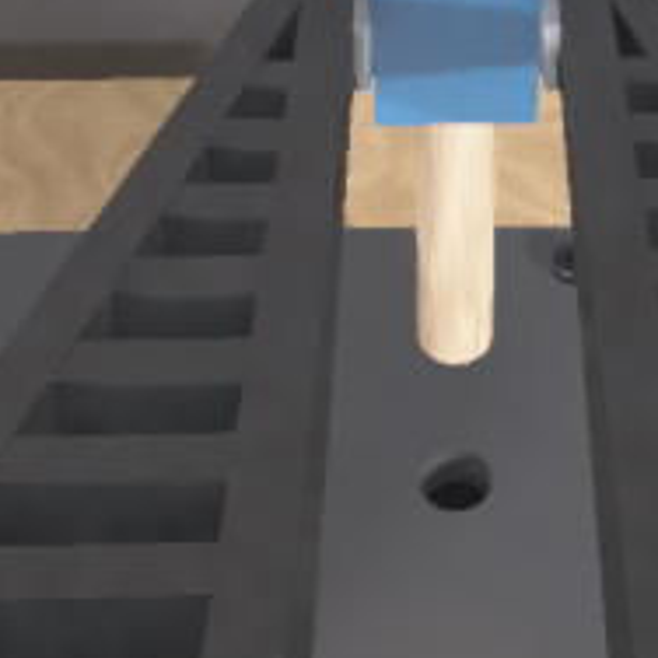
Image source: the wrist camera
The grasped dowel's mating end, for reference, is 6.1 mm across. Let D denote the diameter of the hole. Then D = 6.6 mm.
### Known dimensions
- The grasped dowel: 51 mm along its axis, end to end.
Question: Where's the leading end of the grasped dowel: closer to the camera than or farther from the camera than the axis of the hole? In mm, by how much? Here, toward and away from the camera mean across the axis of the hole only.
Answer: 0.0 mm

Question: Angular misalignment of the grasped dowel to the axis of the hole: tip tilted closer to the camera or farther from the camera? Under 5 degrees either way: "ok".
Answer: ok
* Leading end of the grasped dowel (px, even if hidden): (455, 337)
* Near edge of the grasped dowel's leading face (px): (455, 362)
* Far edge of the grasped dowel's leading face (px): (455, 312)
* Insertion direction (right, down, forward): [-0.03, 0.75, 0.67]
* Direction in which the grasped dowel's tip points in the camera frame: [-0.04, 0.75, 0.66]
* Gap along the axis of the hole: 20.7 mm
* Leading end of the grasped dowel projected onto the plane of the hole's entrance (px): (455, 480)
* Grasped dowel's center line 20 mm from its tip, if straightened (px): (454, 176)
